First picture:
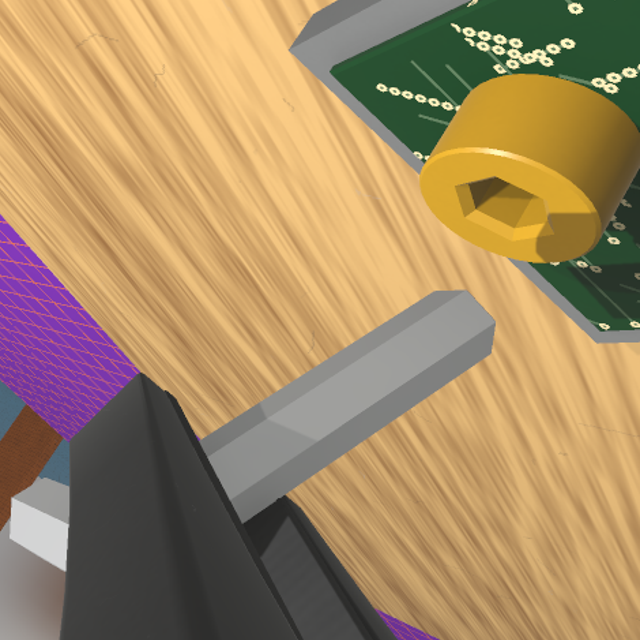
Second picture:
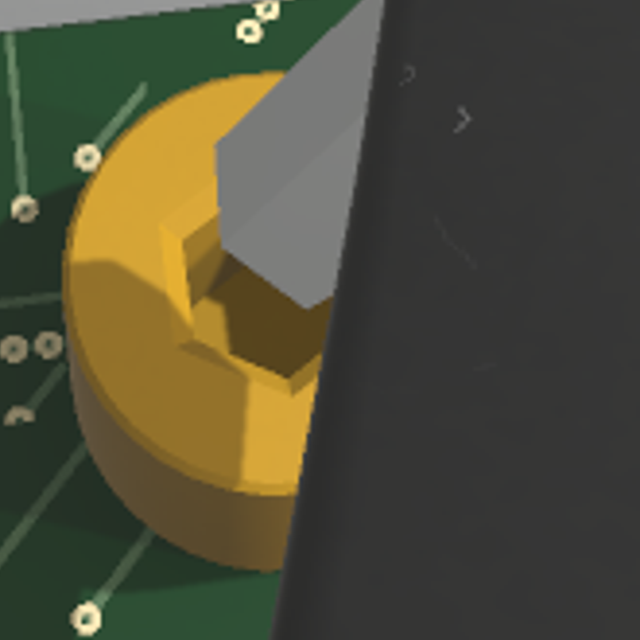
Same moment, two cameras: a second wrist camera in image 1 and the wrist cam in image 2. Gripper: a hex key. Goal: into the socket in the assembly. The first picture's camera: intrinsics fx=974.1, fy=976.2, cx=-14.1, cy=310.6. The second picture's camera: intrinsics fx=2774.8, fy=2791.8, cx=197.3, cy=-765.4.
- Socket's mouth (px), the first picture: (503, 209)
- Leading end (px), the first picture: (465, 319)
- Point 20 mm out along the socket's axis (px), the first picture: (424, 344)
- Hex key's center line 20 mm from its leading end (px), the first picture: (334, 406)
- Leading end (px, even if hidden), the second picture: (292, 211)
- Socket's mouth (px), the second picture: (273, 270)
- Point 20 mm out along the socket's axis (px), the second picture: (281, 90)
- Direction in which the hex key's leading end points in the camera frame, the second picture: [-0.42, 0.63, 0.65]
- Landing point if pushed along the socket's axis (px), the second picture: (284, 353)
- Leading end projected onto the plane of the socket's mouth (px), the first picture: (532, 204)
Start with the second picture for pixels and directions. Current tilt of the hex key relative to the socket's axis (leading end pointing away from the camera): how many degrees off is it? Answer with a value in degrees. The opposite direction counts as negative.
-4
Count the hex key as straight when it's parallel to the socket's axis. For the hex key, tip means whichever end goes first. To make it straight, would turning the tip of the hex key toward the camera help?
No
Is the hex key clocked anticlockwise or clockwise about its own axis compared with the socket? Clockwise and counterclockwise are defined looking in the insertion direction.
Clockwise
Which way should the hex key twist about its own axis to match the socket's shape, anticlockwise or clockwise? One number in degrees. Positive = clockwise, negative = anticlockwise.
-4
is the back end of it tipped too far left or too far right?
right
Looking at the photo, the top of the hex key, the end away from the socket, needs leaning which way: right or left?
left
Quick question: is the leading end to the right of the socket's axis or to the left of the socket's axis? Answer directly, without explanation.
Right
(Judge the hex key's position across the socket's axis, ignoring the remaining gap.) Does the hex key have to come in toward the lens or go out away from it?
out
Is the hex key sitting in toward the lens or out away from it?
in
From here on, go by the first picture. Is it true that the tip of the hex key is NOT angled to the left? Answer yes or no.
yes
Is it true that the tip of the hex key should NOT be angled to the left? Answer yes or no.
no
